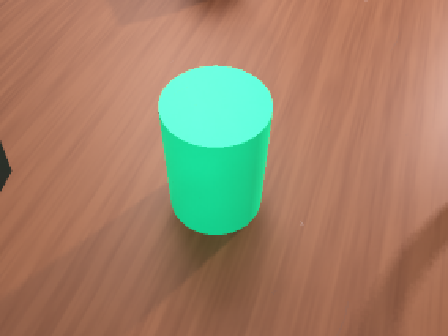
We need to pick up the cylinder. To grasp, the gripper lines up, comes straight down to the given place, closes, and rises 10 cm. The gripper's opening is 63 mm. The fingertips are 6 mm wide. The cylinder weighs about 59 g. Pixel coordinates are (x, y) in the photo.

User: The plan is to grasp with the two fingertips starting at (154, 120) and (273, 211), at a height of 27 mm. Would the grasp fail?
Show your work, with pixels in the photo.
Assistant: Way in: clear.
The fingers overlap it by 28 mm from their tips.
Width at the pads: 38 mm
Once gripped, the pads press on it head-on.
Weight: about 59 g
Center of mass: (215, 154), 4 mm horizontally from the middle of where it's gripped
The pads can hold that.
Answer: No
